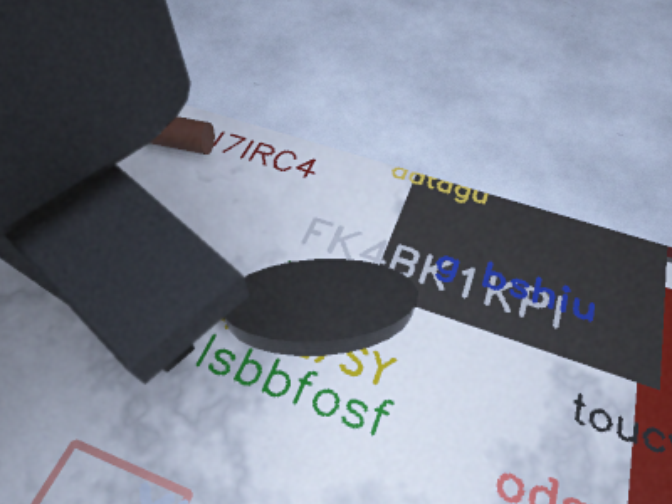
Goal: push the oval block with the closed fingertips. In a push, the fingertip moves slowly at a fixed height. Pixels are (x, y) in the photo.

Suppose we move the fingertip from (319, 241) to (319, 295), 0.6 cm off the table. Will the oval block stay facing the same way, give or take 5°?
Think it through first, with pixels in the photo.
In the photo, it goes mostly down.
The center of mass is at (320, 306).
The push's line passes through the center of mass.
Pushing down, through the center of mass, slides it with almost no turn.
Answer: Yes.
